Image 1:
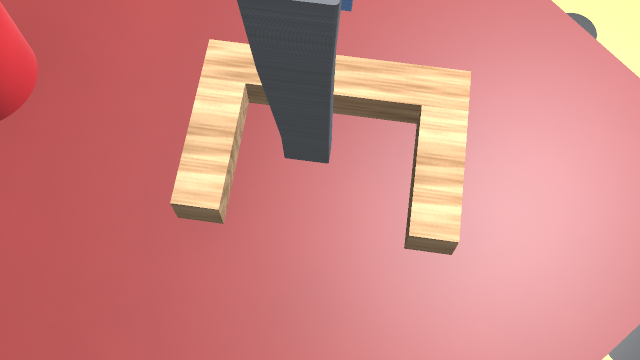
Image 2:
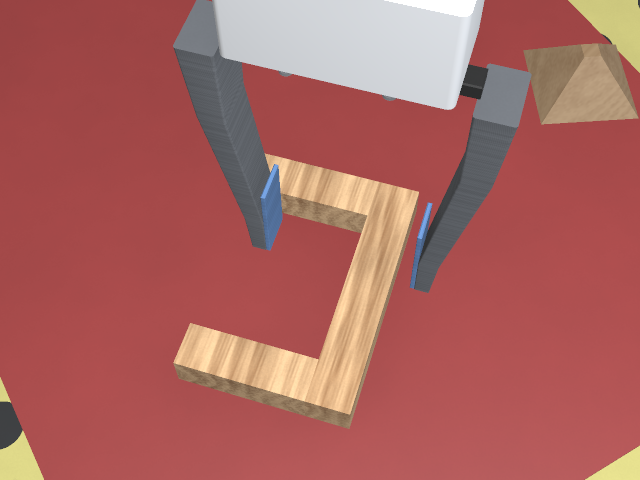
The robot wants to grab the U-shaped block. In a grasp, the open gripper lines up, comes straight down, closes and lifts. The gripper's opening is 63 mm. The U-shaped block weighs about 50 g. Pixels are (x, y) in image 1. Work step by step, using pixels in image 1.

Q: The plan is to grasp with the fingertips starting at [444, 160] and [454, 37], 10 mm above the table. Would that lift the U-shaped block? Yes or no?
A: Way in: a finger hits the U-shaped block at [427, 152].
Answer: No
